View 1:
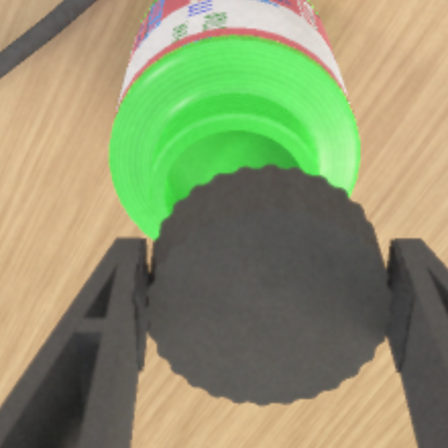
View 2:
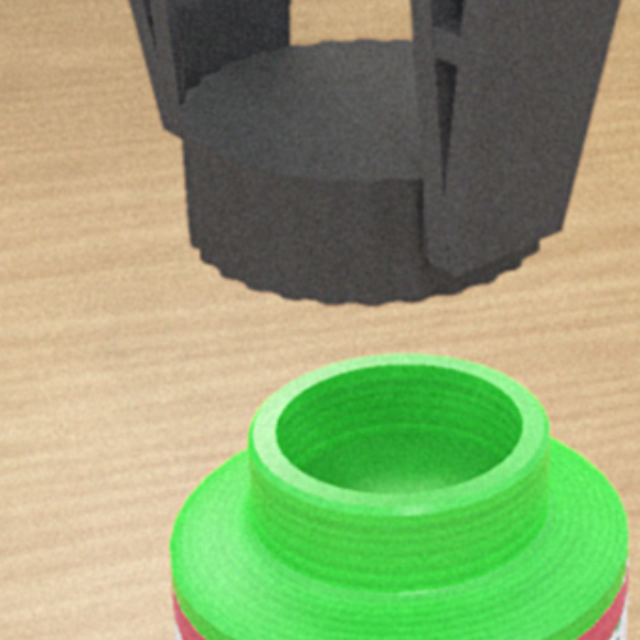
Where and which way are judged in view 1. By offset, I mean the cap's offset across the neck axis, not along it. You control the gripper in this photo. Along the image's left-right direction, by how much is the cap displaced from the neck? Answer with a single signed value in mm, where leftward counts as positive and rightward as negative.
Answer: -4.8 mm
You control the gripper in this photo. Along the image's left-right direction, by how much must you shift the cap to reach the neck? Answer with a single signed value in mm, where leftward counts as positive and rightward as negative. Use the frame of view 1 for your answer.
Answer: +4.8 mm
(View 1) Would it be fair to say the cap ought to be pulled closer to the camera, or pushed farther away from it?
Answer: pulled
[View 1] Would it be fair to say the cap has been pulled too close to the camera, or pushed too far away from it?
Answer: pushed
